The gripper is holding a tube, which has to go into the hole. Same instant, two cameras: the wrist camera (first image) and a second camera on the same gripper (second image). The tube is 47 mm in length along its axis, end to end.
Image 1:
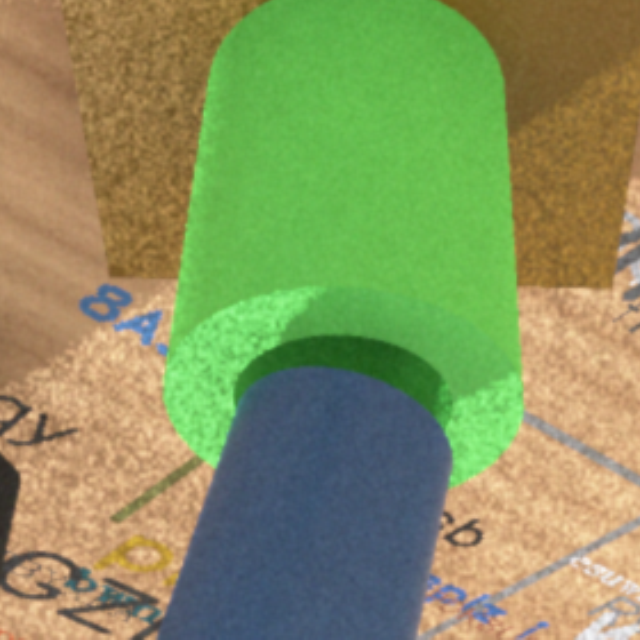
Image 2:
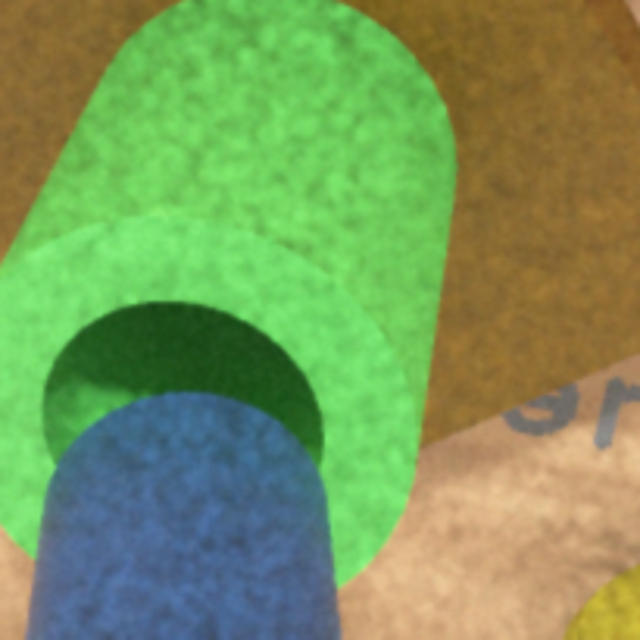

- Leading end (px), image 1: [342, 441]
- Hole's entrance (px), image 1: [342, 404]
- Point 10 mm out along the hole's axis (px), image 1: [337, 515]
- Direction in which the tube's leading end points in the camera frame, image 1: [0.25, -0.63, 0.74]
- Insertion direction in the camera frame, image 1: [0.07, -0.67, 0.74]
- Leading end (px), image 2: [185, 522]
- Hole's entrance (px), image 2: [181, 428]
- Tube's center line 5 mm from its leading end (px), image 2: [185, 573]
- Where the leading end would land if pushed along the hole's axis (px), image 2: [202, 467]
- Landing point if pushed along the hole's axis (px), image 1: [345, 382]

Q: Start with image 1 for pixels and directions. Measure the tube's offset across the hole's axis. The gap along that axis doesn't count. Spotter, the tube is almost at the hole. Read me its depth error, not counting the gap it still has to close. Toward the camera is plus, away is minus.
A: +2.9 mm

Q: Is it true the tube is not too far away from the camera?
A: Yes

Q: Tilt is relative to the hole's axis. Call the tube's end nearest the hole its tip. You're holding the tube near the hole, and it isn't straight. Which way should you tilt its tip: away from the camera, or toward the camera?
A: toward

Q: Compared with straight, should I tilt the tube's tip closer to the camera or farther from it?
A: Closer to the camera.

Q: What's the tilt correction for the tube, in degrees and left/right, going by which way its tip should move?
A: 11° left

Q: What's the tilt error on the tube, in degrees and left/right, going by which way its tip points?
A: 11° right

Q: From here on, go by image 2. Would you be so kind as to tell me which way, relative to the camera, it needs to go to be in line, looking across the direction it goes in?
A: Toward the camera

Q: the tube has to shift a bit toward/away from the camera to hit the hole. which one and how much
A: toward, 2.2 mm
